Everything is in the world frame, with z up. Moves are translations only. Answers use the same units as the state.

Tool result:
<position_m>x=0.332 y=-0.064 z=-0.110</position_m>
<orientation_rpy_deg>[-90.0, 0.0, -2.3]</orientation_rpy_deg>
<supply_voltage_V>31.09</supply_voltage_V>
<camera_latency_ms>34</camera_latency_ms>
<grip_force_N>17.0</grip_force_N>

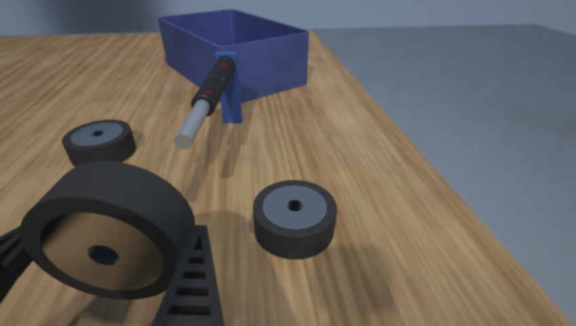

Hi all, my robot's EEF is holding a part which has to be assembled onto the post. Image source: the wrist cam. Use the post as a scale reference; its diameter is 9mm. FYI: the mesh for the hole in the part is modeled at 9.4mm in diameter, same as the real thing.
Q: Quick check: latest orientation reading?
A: [-90.0, 0.0, -2.3]
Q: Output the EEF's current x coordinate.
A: 0.332
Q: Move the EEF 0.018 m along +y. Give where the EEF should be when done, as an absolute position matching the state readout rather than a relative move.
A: x=0.332 y=-0.046 z=-0.110
